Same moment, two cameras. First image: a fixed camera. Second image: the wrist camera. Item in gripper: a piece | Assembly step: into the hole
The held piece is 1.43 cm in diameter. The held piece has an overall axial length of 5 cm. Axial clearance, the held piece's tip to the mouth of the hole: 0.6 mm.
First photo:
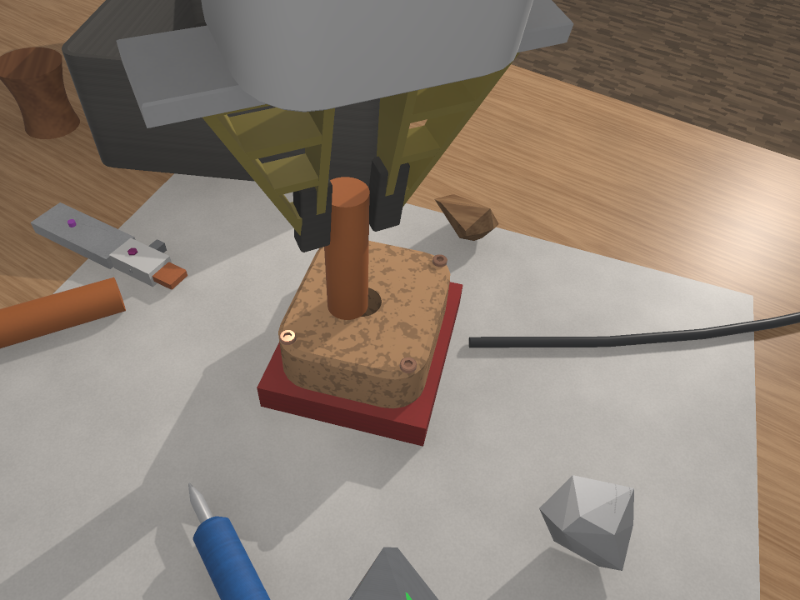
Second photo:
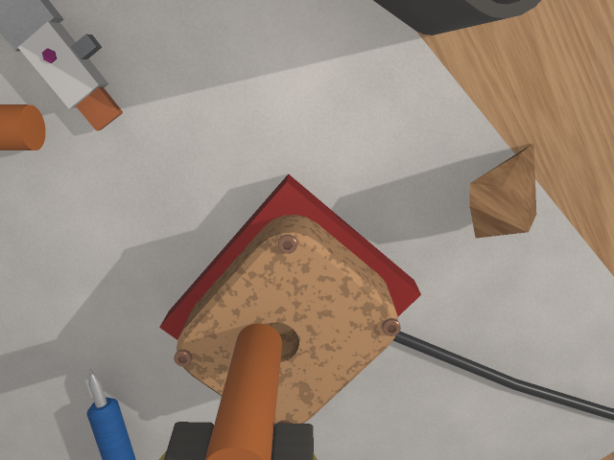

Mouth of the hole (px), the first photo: x=361, y=301
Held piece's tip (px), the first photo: x=347, y=304
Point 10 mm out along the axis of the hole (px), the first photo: x=361, y=282
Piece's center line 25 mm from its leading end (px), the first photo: x=346, y=253
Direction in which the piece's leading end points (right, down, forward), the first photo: [-0.05, 0.67, 0.74]
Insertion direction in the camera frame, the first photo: [-0.05, 0.67, 0.74]
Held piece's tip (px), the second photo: x=259, y=343
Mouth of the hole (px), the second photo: x=276, y=342
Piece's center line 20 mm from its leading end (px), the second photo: x=252, y=384
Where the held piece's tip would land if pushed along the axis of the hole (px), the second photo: x=259, y=342
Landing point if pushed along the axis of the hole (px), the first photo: x=347, y=305

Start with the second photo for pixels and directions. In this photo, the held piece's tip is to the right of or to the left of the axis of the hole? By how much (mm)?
5 mm left

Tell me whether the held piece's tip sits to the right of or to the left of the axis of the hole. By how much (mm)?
5 mm left
